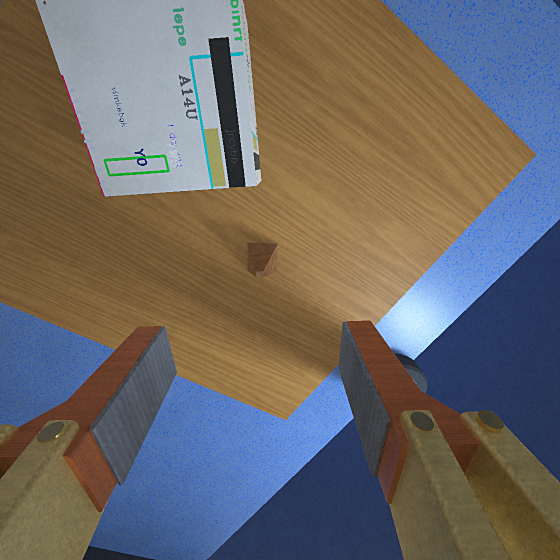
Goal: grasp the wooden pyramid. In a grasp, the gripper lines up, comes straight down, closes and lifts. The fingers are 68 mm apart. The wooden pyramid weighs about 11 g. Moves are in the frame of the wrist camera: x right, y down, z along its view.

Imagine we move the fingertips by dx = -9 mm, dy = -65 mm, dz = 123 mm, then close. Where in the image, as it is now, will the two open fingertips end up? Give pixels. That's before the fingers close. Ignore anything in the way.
(221, 238) and (297, 236)

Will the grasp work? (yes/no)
no

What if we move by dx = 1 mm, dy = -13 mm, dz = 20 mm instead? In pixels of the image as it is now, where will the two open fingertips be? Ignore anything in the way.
(192, 311) and (332, 308)

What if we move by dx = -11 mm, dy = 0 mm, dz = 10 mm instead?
(156, 343) and (309, 339)

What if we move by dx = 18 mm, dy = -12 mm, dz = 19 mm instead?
(225, 314) and (367, 311)

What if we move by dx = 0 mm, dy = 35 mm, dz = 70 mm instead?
(216, 371) and (315, 369)

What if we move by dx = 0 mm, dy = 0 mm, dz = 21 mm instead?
(191, 337) and (330, 334)

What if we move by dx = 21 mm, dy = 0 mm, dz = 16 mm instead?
(232, 340) and (376, 336)

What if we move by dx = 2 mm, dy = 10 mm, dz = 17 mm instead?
(191, 361) and (335, 357)

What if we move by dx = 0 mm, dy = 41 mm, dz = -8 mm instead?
(162, 466) and (345, 461)
